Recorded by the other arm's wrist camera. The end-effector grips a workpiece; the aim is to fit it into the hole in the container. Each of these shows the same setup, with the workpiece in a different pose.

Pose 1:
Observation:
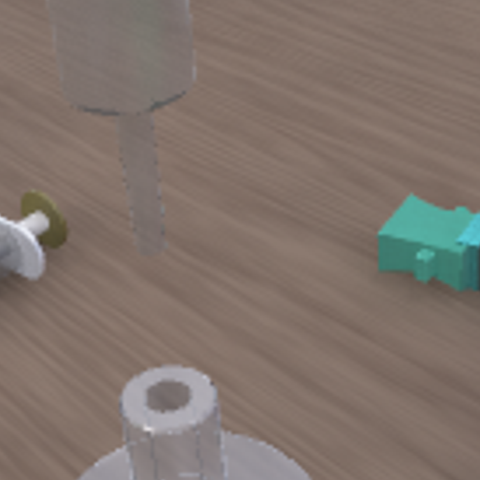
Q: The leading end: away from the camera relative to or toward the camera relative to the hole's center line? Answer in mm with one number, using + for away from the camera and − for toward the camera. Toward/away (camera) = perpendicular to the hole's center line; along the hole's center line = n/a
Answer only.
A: 1.8

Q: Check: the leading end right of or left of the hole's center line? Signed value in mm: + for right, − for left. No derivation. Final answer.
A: 0.8

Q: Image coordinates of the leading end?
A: (151, 247)

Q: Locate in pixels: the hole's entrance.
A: (167, 396)

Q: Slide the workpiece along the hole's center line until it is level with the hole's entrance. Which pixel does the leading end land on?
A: (171, 386)

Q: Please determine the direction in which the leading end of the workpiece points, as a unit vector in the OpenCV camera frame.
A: [0.13, 0.81, 0.57]

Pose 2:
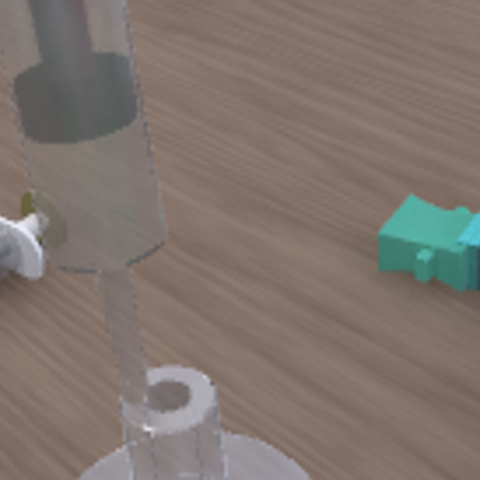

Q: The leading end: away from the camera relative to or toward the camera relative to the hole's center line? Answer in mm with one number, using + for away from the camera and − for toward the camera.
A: -1.1

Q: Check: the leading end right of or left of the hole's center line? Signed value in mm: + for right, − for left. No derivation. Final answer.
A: -4.0

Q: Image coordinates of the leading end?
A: (137, 396)

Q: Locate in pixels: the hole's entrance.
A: (167, 396)

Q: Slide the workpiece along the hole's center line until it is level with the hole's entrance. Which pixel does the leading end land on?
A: (139, 406)

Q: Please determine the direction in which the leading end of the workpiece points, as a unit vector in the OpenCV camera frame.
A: [0.18, 0.88, 0.44]

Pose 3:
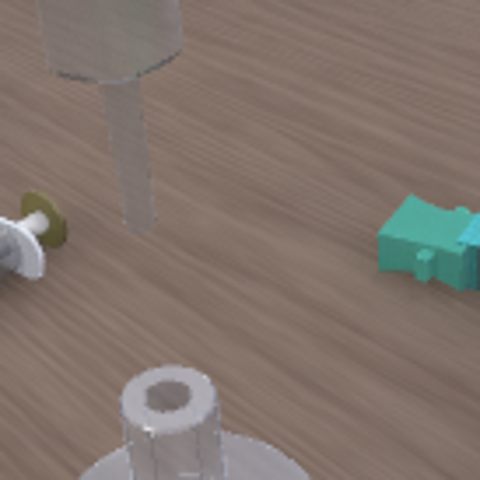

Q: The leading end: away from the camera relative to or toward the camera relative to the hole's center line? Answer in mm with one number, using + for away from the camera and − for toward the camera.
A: 0.0

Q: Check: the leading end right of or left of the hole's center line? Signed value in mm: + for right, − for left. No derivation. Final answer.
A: 0.0

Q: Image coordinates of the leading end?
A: (141, 225)

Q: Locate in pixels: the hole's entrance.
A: (167, 396)

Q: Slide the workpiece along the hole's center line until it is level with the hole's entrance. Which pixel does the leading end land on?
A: (167, 396)

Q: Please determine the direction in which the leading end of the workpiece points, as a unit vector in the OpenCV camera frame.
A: [0.15, 0.83, 0.54]

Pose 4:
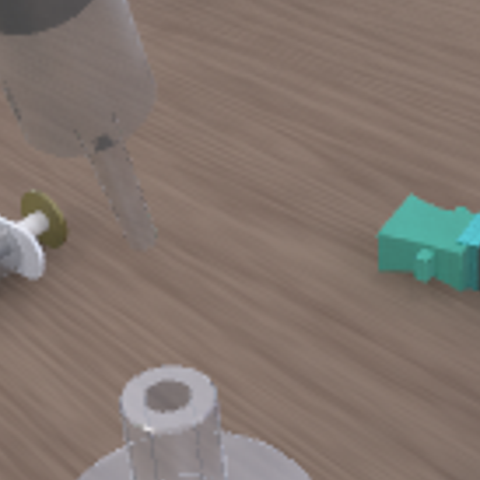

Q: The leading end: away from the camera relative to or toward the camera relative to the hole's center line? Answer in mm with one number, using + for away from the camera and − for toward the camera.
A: -0.3

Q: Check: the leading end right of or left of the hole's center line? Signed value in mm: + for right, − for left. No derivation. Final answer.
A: -0.1

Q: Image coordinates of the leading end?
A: (142, 238)

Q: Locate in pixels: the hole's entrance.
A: (167, 396)

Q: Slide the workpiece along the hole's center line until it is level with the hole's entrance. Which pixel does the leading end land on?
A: (166, 397)

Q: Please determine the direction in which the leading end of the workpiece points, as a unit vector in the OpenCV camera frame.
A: [0.28, 0.62, 0.73]

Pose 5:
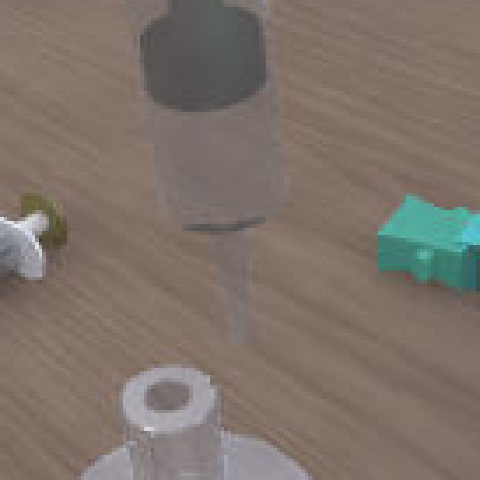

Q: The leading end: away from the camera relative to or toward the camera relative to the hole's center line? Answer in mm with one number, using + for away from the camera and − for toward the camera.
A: 4.3

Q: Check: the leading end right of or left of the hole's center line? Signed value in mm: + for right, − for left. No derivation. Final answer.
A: 11.1

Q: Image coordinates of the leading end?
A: (242, 336)

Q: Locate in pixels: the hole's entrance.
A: (167, 396)

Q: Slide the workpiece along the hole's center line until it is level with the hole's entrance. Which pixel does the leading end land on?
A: (245, 366)

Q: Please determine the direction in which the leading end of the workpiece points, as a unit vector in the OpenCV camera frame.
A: [0.17, 0.79, 0.59]

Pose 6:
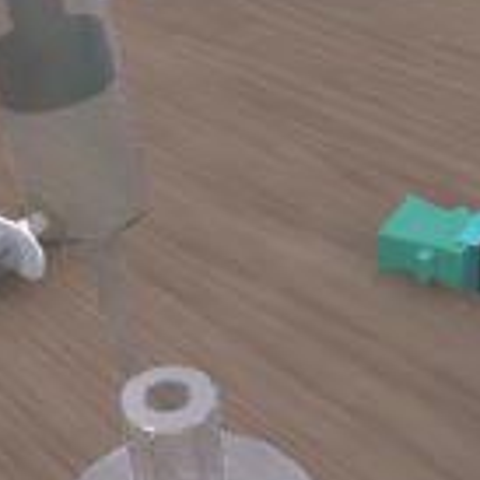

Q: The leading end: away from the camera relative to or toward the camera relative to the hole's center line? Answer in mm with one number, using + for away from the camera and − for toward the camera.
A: -1.3

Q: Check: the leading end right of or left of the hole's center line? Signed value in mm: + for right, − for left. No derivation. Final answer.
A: -4.0

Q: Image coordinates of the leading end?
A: (132, 365)

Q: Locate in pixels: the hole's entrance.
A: (167, 396)

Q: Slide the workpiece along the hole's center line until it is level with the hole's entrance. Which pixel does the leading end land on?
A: (139, 406)

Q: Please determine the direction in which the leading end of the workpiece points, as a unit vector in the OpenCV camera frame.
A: [0.23, 0.85, 0.47]

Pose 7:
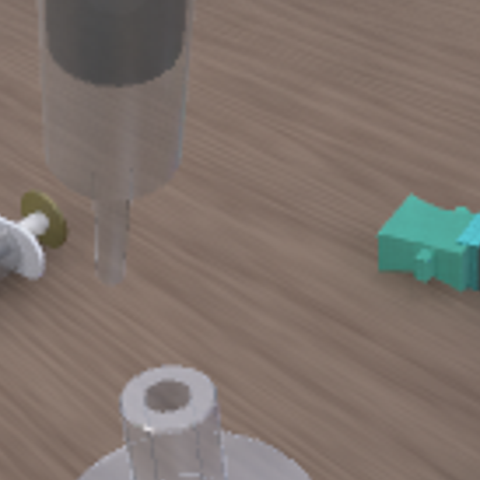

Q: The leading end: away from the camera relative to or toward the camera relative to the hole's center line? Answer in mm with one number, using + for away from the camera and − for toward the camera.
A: 2.2

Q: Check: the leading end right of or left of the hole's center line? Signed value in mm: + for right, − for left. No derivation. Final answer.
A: -4.8

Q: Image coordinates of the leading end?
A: (110, 273)

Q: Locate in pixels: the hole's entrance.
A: (167, 396)

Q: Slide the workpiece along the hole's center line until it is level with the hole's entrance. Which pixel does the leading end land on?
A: (131, 391)

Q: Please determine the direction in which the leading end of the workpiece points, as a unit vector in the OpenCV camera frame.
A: [0.00, 0.62, 0.78]
